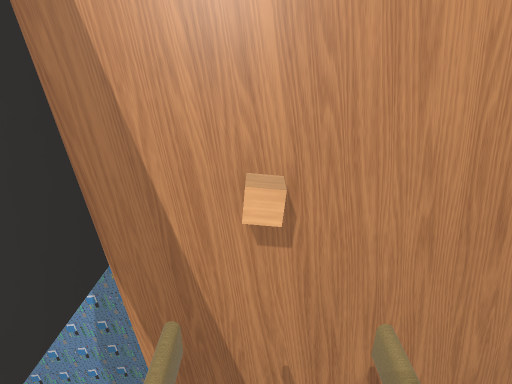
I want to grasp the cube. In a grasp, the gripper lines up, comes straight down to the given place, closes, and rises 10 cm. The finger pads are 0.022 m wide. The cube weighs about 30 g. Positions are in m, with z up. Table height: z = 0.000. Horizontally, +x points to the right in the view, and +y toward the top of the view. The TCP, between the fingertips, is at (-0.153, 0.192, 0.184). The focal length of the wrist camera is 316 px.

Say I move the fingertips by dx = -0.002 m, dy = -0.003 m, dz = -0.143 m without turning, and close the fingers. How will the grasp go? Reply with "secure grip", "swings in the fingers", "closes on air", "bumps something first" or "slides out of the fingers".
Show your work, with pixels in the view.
Open fingertips: (216, 210) and (317, 211)
Their height above the table: 0.041 m
Way in: clear.
Between the pads: nothing. They close 0.005 m short of it.
Answer: closes on air
